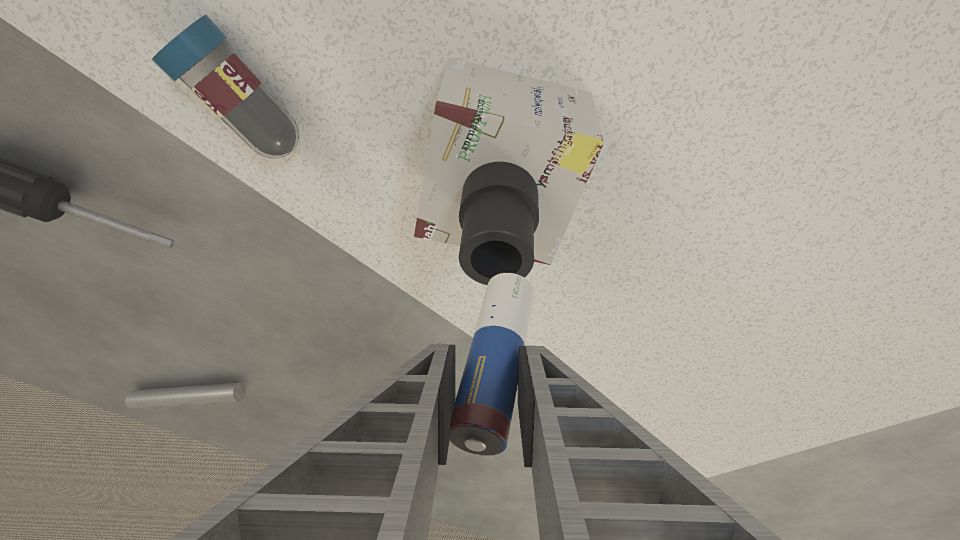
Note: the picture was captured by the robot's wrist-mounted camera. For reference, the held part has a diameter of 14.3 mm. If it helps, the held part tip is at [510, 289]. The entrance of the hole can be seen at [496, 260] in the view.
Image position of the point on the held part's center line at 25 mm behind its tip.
[495, 355]
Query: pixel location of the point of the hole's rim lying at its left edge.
[470, 259]
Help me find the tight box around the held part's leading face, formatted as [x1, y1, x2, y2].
[487, 272, 534, 305]
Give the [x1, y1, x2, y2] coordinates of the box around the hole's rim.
[470, 240, 522, 279]
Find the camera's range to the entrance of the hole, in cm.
15.9 cm
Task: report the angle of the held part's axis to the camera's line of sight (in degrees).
46.0°
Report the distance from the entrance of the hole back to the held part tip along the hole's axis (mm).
12 mm
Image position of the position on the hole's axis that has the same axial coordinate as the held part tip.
[494, 288]
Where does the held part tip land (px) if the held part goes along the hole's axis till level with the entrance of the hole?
[511, 261]
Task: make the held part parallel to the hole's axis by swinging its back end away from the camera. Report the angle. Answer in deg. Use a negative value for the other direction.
-0.2
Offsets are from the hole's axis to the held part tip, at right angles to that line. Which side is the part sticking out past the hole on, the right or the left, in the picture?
right
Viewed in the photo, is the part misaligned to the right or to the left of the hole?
Right
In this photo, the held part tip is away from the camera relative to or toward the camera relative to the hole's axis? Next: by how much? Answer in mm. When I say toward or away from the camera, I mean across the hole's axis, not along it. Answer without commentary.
0 mm
